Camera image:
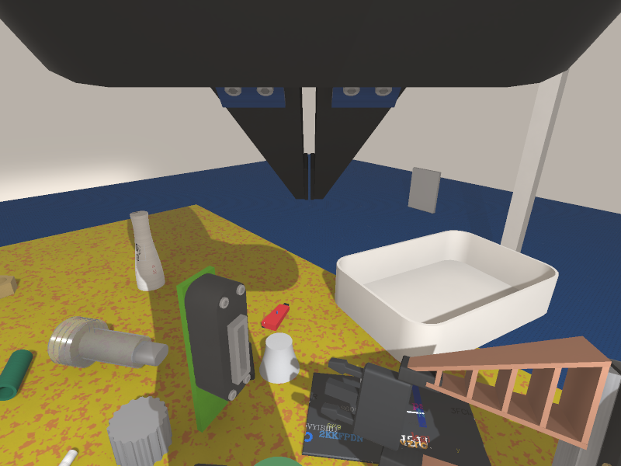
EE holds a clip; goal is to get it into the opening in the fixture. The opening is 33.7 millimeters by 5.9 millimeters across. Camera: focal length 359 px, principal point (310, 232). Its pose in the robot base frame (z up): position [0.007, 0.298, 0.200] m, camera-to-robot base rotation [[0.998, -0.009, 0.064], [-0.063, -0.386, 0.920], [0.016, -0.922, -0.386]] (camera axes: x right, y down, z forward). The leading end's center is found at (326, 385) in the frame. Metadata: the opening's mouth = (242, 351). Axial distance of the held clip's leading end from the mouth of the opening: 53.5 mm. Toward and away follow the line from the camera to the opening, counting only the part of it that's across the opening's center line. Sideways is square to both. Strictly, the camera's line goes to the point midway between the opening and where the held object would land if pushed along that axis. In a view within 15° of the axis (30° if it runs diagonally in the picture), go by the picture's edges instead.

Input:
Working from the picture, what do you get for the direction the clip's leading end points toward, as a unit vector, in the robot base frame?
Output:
[-0.89, 0.45, 0.04]
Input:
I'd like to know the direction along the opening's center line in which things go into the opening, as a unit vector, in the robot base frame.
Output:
[-0.87, 0.50, 0.00]
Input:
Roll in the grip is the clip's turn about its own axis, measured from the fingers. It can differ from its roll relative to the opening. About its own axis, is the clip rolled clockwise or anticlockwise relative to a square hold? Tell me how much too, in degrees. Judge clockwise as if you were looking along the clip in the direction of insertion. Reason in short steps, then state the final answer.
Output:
Across its leading end, its midline runs from (322, 410) to (330, 359)
Square in the fingers, that would run from (320, 412) to (331, 357)
So it's rolled about 8° anticlockwise
=> Anticlockwise, 8 deg
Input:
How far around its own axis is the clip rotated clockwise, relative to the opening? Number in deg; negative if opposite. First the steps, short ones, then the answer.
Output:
Across its leading end, its midline runs from (322, 410) to (330, 359)
Matched to the opening, that would run from (324, 406) to (328, 362)
So it's rolled about 11° clockwise
=> 11
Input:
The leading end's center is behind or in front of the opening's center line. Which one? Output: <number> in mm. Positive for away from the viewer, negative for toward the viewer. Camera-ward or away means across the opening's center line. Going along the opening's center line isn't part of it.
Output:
-4.8
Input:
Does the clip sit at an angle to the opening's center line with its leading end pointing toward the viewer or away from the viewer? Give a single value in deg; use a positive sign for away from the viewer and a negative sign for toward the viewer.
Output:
-4
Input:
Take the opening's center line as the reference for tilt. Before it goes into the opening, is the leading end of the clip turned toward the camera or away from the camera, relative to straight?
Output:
toward
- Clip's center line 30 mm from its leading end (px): (386, 407)
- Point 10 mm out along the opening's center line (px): (257, 356)
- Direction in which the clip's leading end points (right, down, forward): [-0.92, -0.20, 0.34]
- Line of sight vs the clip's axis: 79 deg
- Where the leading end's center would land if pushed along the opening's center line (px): (238, 350)
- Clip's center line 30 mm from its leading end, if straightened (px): (385, 408)
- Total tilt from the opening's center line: 4 deg
